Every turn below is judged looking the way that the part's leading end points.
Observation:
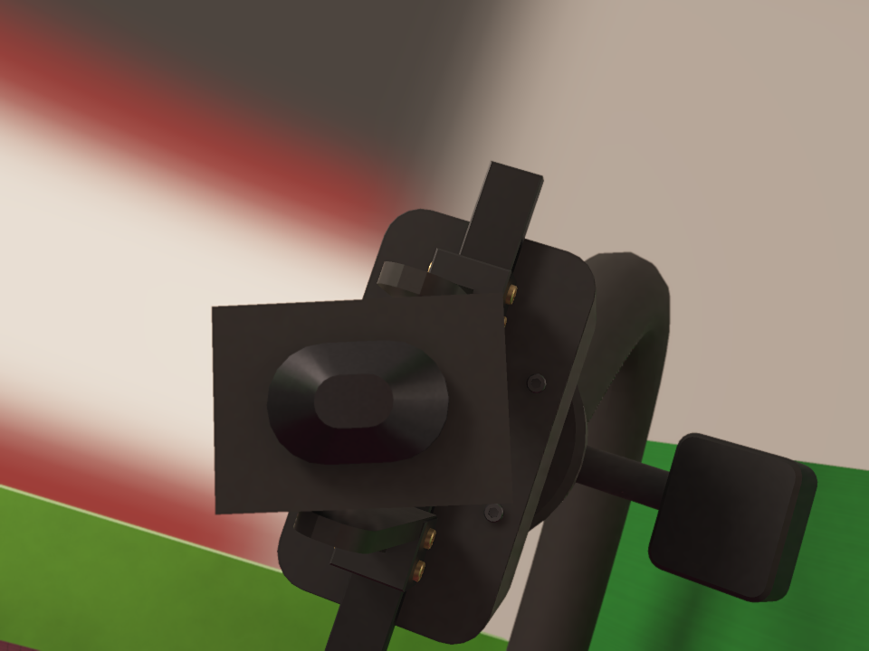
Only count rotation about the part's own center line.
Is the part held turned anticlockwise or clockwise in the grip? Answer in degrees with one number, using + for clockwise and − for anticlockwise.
21
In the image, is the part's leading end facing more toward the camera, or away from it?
Toward
